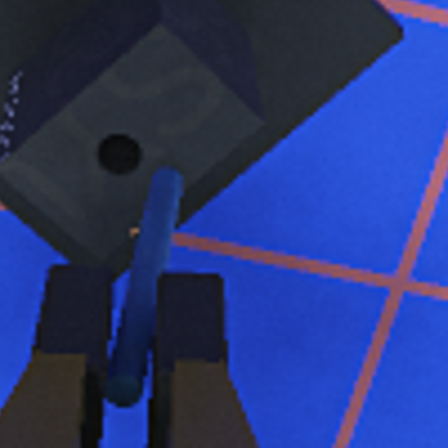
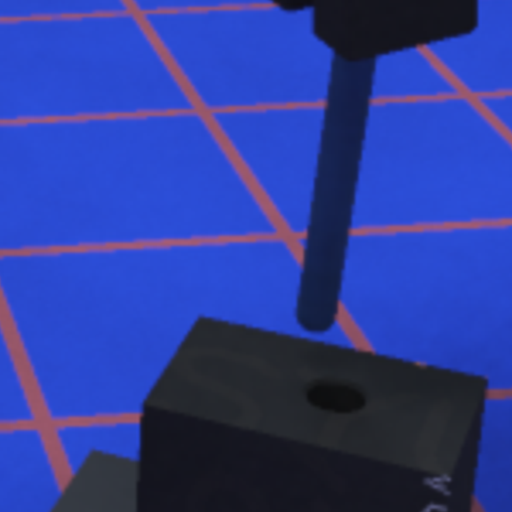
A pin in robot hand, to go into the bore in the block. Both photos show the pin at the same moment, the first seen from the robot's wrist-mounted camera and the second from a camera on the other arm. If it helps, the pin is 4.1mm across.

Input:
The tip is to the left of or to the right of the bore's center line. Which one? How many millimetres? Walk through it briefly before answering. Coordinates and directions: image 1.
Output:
Tip at (168, 176), bore at (118, 155)
Gap along the axis ≈ 3.9 mm
Pushed straight in, it lands at (167, 163)
Its miss has a component of 48.7 px to the right
Scale that way ≈ 7.61 px/mm
Offset = 48.7 / 7.61 = 6.4 mm
Answer: Right, 6.4 mm
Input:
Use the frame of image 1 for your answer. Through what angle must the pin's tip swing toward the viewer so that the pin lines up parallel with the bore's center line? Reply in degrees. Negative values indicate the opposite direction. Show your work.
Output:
Tip at (168, 176)
50 mm back along its center line: (123, 390)
If it were straight, that would be at (177, 398)
The difference has a component of 7.7 px toward the viewer
At about 8.11 px/mm, that's 7.7 / 8.11 = 0.9 mm
Its tail end leans asin(0.9 / 50) = 1° that way, so its tip points away from the viewer
Answer: 1
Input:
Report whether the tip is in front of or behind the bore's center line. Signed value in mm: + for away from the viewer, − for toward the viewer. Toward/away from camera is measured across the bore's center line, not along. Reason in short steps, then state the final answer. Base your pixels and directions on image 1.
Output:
Image 1: tip at (168, 176), bore at (118, 155)
Image 2: tip at (313, 329), bore at (336, 394)
Let g be the gap along the axis, d the offset away from image 1's camera, and s the offset to the right in image 1
s ≈ 6.4 mm
In image 1 it looks 2.6 mm out along the axis: 0.44 g + 0.9 d - 0.03 s = 2.6
In image 2 it looks 6.3 mm out along the axis: 0.86 g + 0.3 d + 0.42 s = 6.3
Solving: g = 3.8 mm, d = 1.3 mm
Answer: 1.3
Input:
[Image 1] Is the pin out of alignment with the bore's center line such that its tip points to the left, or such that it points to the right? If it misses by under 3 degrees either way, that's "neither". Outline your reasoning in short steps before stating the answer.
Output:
Tip at (168, 176)
50 mm back along its center line: (123, 390)
If it were straight, that would be at (177, 398)
The difference has a component of 54.4 px to the left
At about 9.85 px/mm, that's 54.4 / 9.85 = 5.5 mm
Its tail end leans asin(5.5 / 50) = 6° that way, so its tip points to the right
Answer: Right
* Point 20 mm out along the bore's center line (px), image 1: (117, 229)
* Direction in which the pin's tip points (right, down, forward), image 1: [-0.02, -0.41, 0.91]
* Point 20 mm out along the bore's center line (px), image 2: (353, 217)
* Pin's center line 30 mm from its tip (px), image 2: (351, 75)
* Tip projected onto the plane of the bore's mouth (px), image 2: (310, 362)
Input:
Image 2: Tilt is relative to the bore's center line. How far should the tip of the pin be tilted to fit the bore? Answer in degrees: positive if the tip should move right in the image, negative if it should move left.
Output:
+3°
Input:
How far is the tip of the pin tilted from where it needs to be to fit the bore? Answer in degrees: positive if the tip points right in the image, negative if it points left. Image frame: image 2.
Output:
-3°
